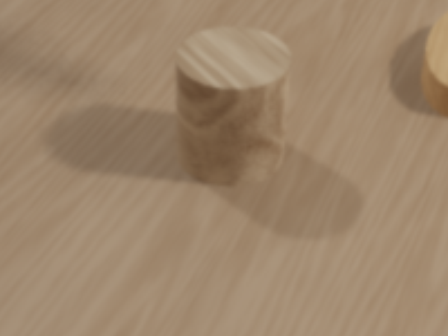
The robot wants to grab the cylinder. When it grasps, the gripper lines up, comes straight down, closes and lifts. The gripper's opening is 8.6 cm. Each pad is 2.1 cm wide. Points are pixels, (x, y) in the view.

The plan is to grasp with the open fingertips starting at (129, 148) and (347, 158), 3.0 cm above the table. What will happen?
The fingers miss it, and close on air.
